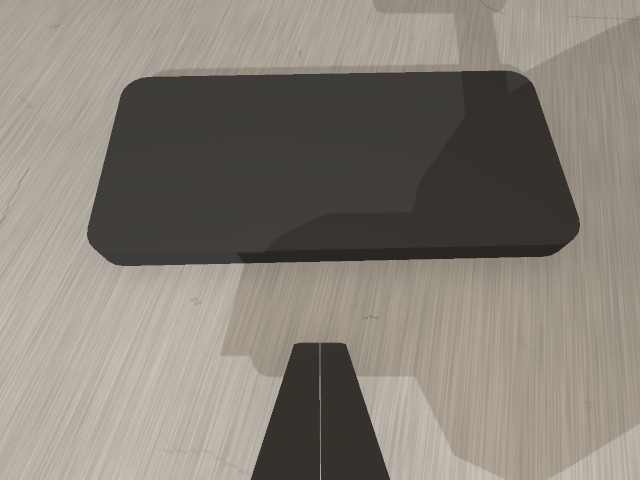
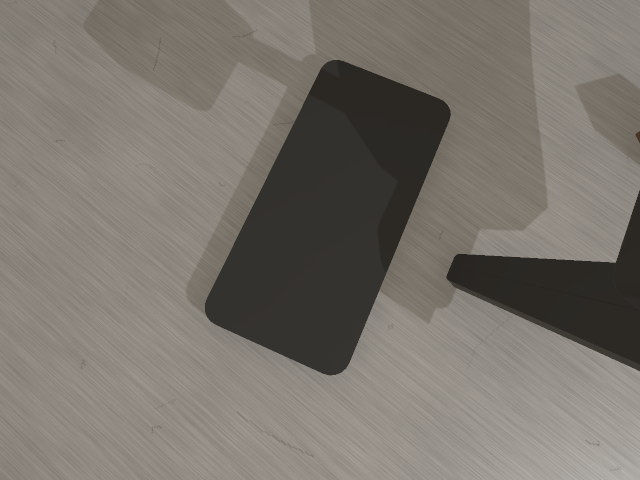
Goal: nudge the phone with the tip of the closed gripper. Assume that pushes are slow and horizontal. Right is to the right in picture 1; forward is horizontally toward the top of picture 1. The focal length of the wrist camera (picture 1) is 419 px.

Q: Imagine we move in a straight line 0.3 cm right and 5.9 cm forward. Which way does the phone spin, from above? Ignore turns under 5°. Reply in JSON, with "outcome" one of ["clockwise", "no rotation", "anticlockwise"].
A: {"outcome": "no rotation"}
